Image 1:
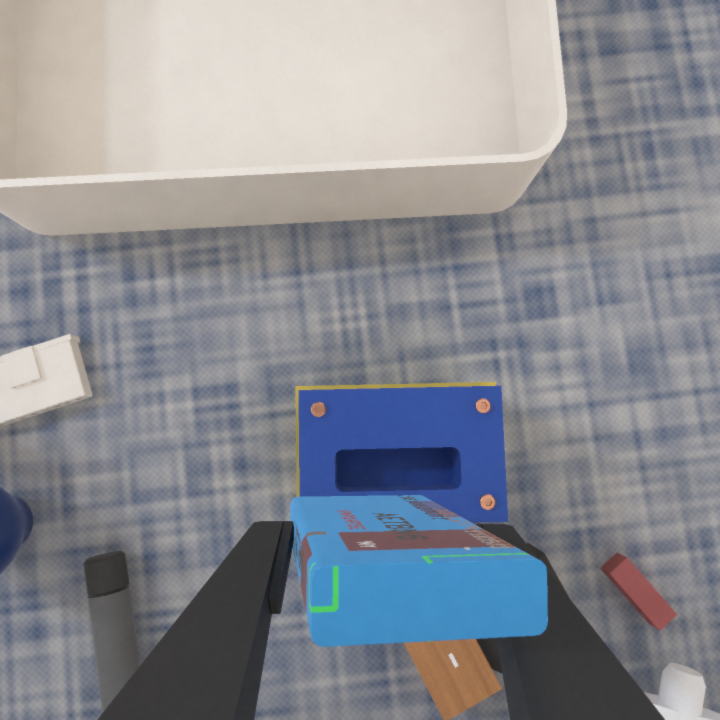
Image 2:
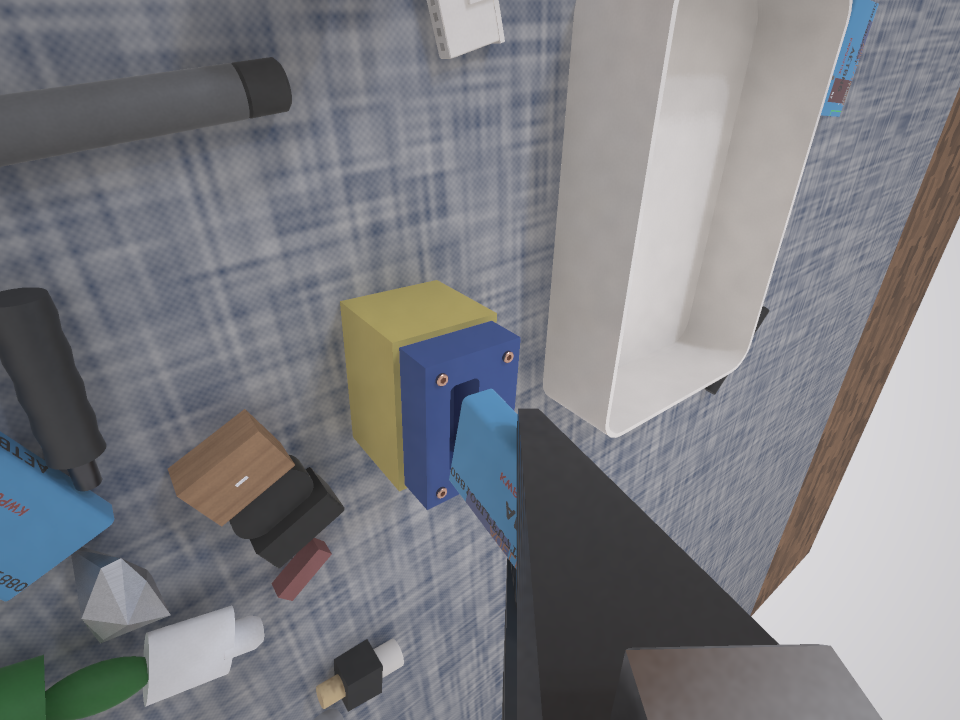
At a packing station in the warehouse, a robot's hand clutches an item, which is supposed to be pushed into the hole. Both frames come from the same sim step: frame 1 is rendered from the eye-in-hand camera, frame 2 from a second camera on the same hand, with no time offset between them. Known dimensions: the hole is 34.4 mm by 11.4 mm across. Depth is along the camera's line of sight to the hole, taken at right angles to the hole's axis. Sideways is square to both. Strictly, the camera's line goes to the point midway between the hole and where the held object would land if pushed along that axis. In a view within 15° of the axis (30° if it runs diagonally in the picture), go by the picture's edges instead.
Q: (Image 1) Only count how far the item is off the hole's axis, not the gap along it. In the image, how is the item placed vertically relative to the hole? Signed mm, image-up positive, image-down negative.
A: -10.5 mm
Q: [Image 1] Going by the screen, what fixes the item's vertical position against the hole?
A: Bring it higher
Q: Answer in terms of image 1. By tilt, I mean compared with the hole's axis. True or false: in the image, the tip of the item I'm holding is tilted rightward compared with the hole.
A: False
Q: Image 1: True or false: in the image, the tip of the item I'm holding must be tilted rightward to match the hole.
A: True
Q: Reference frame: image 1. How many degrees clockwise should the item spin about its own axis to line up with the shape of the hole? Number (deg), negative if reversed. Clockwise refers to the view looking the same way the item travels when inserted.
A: -1.6
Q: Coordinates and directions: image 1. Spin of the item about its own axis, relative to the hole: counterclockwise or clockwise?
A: Clockwise
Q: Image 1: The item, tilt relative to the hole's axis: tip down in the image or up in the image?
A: Up
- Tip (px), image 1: [359, 517]
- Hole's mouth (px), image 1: [398, 469]
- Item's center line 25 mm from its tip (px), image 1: [379, 540]
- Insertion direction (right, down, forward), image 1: [-0.01, 0.12, 0.99]
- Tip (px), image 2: [470, 436]
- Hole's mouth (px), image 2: [464, 426]
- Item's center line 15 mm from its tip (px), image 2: [500, 472]
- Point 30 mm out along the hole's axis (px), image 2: [524, 477]
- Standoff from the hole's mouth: 0.0170 m
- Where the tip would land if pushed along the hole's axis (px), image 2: [438, 408]
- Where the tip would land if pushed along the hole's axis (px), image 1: [359, 508]
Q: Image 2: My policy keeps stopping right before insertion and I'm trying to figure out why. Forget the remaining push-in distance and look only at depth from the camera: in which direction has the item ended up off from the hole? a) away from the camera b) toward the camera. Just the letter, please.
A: b
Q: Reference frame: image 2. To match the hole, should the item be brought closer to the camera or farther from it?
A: Farther
